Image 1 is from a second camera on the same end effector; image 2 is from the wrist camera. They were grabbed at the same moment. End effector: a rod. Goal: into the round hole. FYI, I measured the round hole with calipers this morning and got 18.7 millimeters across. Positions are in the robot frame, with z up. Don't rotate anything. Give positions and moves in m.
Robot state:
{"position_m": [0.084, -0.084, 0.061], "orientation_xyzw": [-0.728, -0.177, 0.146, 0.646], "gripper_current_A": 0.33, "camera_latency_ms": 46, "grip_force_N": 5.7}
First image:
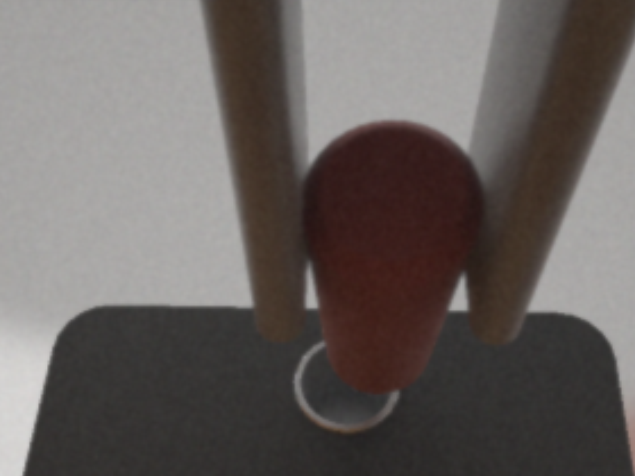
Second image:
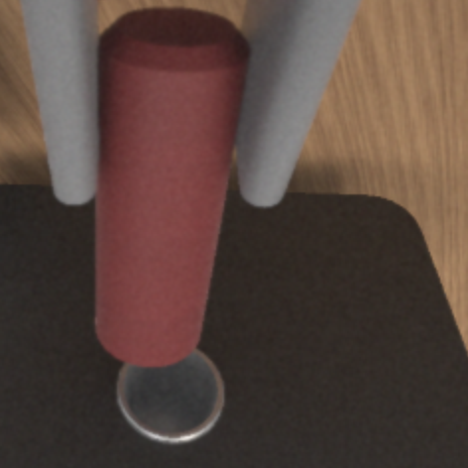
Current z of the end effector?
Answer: 0.061
